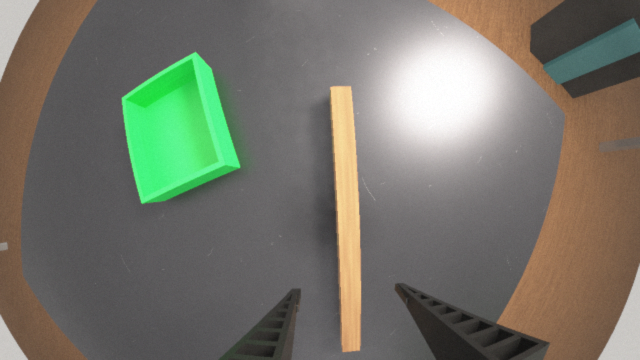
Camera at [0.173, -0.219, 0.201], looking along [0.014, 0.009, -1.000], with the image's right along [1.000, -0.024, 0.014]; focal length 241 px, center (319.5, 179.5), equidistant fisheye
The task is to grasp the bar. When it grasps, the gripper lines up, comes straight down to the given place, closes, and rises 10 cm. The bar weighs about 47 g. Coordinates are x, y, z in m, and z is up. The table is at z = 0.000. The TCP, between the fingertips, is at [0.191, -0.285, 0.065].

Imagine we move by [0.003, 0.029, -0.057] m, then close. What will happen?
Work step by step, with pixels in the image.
Open fingertips: [307, 227] and [377, 225]
Their height above the table: 0.008 m
Way in: clear.
The fingers overlap it by 0.013 m from their tips.
Width at the pads: 0.016 m
Once gripped, the pads press on it head-on.
Weight: about 47 g
Center of mass: [347, 230], 0.003 m horizontally from the middle of where it's gripped
The pads can hold that.
Answer: It's held firmly, and lifts cleanly.
